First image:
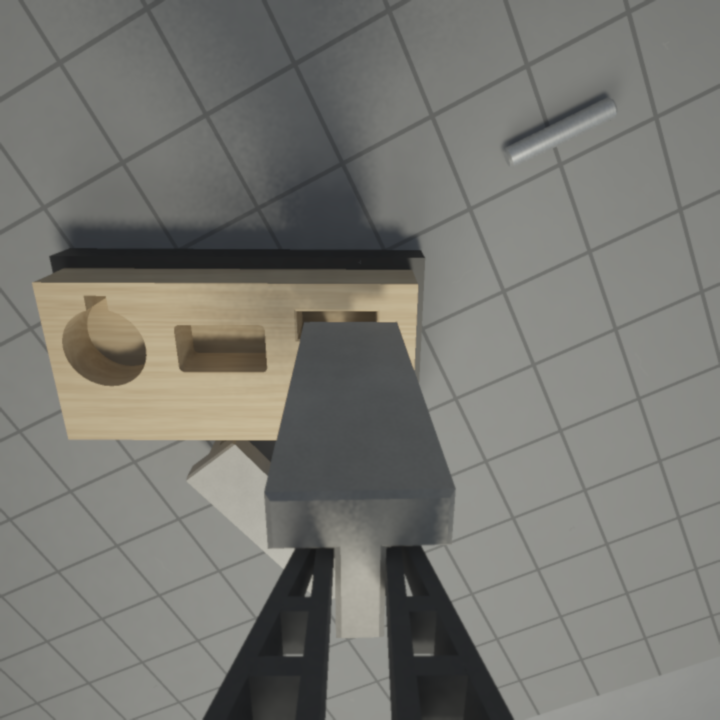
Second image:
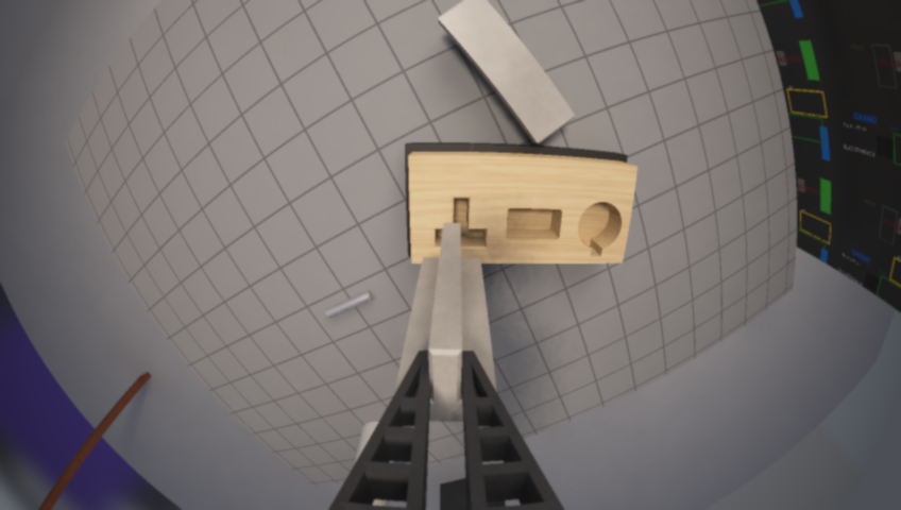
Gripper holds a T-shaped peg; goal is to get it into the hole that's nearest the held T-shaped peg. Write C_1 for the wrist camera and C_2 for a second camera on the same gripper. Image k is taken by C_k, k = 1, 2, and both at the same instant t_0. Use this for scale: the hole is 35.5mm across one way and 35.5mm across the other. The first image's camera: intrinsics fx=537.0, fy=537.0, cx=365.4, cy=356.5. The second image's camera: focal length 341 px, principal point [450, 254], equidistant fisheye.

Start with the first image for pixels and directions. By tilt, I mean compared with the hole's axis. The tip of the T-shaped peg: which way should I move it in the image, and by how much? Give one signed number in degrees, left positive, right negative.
-2°
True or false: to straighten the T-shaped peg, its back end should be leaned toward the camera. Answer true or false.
false
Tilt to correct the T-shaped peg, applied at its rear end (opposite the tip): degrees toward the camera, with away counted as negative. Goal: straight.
-3°
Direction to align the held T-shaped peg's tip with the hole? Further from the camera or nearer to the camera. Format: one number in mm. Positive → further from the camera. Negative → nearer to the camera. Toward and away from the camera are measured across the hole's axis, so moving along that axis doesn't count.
+7.1
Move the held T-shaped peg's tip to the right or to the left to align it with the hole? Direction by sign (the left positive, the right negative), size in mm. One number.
+6.2
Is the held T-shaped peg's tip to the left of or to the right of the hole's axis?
Right
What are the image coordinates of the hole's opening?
[337, 349]
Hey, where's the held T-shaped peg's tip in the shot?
[351, 364]
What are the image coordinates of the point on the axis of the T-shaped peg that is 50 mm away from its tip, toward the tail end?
[353, 422]
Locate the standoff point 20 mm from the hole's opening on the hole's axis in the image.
[335, 367]
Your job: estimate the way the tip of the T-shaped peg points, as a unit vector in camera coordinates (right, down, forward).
[-0.04, -0.34, 0.94]
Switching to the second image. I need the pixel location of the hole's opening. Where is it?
[460, 223]
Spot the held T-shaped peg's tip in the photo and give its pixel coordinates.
[451, 249]
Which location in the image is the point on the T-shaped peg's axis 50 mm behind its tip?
[449, 292]
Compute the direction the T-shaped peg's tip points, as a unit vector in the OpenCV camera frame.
[0.02, -0.42, 0.91]
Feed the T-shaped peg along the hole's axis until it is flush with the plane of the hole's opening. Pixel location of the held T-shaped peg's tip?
[451, 232]
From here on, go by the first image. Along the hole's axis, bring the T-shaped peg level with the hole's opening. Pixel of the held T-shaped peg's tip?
[352, 335]
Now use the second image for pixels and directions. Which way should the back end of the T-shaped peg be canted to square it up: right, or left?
It should be canted right.
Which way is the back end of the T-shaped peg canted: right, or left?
It's canted left.
